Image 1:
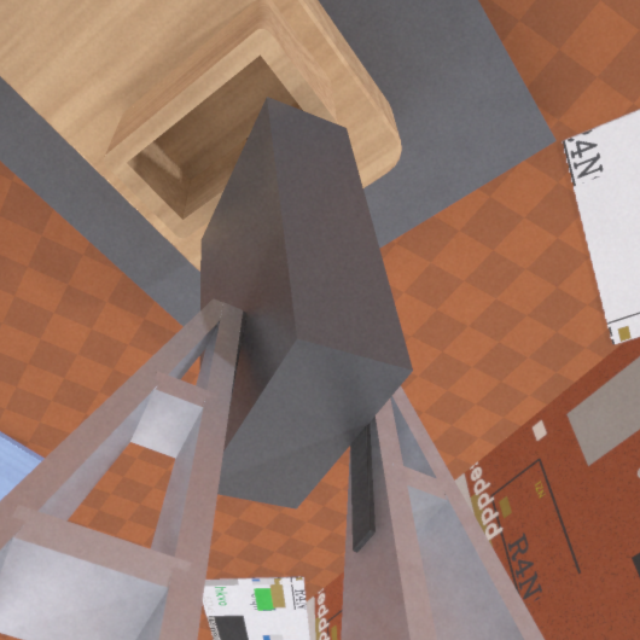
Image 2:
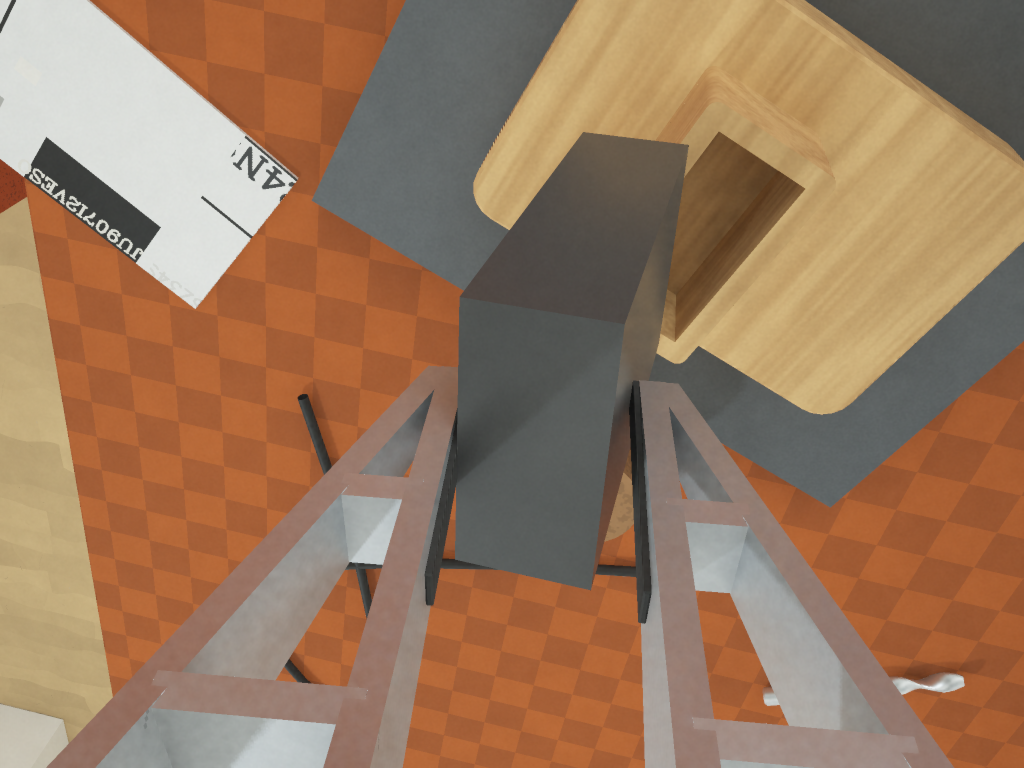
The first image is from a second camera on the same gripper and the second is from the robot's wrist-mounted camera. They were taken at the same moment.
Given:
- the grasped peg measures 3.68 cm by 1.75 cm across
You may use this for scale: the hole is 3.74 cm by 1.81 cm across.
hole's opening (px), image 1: (218, 144)
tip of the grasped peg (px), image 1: (269, 187)
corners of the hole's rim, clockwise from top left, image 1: (126, 162), (260, 54), (314, 124), (182, 220)
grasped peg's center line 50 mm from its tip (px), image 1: (288, 357)
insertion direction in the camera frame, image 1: [0.02, -0.65, 0.76]
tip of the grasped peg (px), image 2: (622, 243)
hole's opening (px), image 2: (695, 244)
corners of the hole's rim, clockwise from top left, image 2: (718, 131), (805, 188), (674, 342), (596, 294)
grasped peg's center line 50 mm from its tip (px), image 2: (560, 385)
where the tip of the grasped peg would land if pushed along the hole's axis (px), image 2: (624, 228)
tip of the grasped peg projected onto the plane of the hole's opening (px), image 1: (269, 173)

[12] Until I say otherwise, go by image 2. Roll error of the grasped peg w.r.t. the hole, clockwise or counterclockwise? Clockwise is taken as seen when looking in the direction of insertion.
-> counterclockwise

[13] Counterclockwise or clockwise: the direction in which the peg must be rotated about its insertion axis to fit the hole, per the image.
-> clockwise

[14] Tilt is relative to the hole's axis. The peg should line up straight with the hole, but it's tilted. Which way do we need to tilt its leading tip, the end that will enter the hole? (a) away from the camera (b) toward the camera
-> b

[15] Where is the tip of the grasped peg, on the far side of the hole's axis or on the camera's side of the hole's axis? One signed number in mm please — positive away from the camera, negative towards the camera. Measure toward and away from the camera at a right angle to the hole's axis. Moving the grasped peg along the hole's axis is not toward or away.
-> -2.6

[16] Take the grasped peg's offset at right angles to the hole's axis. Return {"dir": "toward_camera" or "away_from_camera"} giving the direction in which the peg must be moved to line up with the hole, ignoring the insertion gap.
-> {"dir": "away_from_camera"}

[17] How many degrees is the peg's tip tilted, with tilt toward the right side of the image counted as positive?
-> 6°

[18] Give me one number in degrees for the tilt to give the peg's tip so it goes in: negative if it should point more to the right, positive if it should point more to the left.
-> +6°

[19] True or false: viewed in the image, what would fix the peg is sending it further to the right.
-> True

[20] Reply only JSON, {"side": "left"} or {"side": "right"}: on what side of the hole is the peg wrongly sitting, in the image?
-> {"side": "left"}
